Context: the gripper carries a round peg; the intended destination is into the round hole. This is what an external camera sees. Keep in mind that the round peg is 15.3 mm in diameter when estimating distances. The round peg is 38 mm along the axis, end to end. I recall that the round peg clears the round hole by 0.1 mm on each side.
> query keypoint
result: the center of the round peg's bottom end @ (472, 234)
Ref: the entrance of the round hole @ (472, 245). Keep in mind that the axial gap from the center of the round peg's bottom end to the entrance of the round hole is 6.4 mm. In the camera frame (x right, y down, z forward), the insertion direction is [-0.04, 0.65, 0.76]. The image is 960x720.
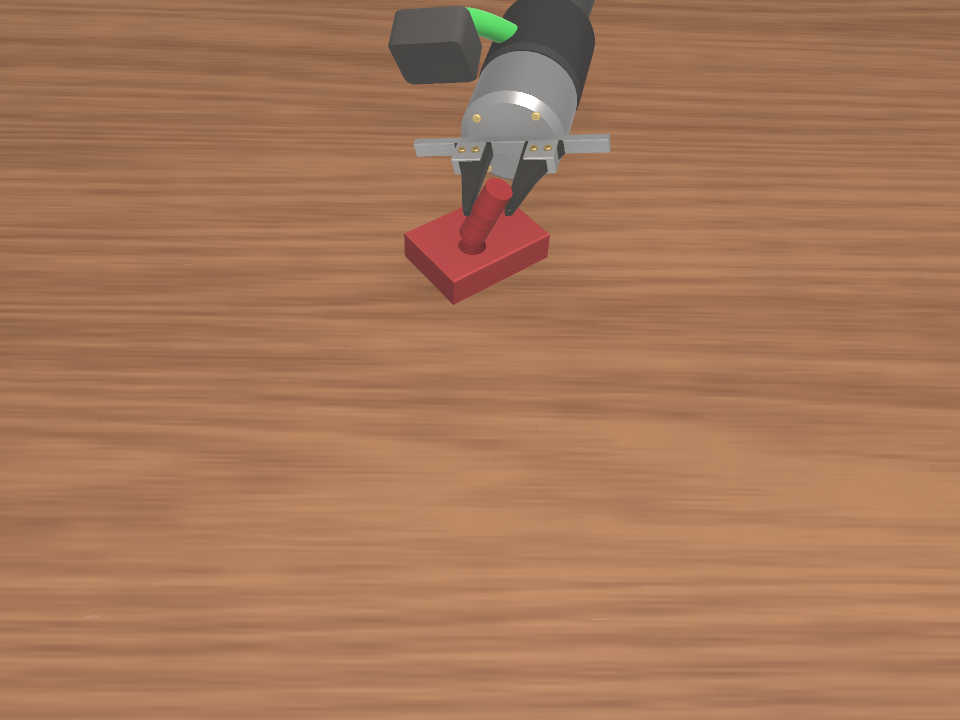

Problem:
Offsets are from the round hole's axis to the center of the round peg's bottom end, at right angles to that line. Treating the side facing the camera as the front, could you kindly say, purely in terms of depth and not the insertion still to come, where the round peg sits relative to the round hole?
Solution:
Behind it

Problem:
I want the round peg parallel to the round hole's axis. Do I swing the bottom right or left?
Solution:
Right

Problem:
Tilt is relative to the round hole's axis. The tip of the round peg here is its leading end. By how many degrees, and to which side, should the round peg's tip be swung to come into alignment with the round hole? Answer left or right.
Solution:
20.4 degrees, right

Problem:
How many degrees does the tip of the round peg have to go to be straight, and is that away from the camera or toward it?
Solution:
4.3°, toward the camera

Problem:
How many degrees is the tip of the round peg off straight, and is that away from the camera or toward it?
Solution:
4.3°, away from the camera

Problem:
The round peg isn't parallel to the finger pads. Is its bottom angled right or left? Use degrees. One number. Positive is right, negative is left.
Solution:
-33.8

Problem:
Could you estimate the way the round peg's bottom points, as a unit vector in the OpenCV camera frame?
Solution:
[-0.38, 0.54, 0.75]

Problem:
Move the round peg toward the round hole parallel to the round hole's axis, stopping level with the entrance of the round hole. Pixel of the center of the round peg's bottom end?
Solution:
(471, 243)
